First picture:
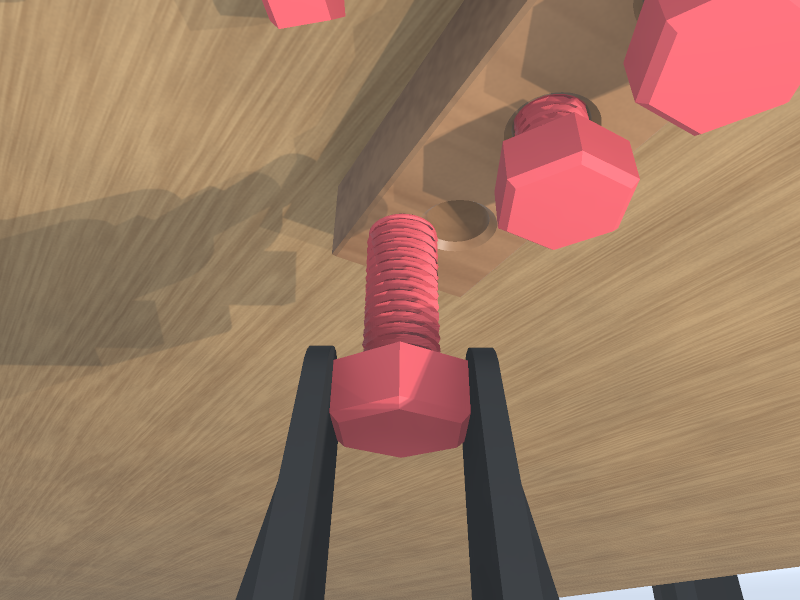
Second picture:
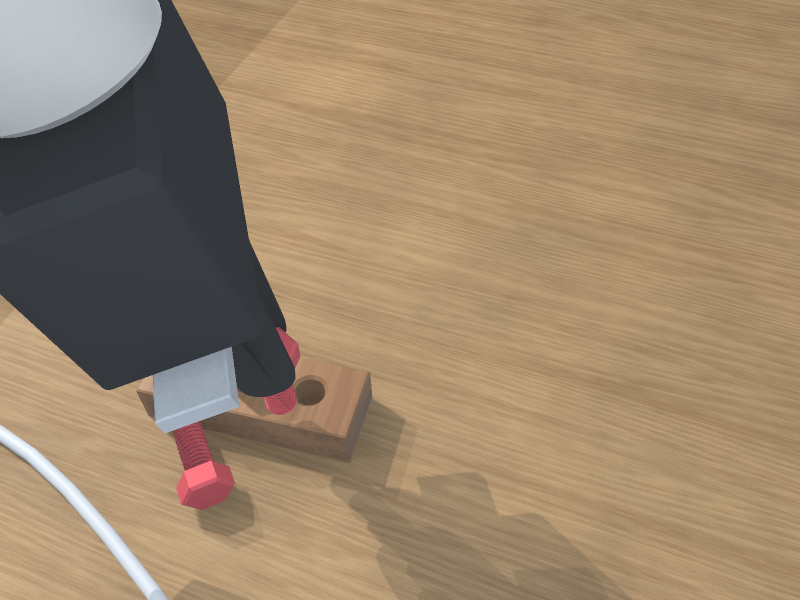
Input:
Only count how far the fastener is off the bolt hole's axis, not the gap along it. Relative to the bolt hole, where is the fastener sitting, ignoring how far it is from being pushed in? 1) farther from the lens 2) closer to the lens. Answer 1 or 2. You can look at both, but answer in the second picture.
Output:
2
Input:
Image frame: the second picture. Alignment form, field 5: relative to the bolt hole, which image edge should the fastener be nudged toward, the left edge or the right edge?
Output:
Right edge
